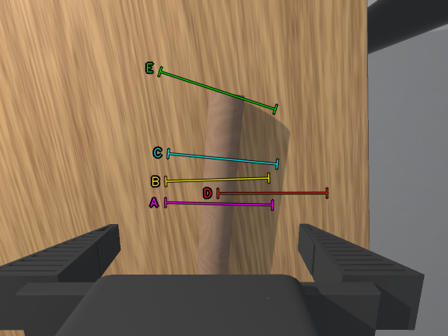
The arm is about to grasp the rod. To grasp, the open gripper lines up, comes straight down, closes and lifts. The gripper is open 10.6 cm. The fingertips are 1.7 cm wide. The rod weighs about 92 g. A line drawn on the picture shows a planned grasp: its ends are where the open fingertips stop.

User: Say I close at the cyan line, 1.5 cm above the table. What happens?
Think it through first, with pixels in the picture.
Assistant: Open fingertips: [168, 153] and [277, 164]
Way in: clear.
The fingers overlap it by 1.7 cm from their tips.
Width at the pads: 3.2 cm
Once gripped, the pads press on it head-on.
Weight: about 92 g
Center of mass: [218, 190], 3.2 cm horizontally from the middle of where it's gripped
The pads can hold that.
Answer: It's held firmly, and lifts cleanly.
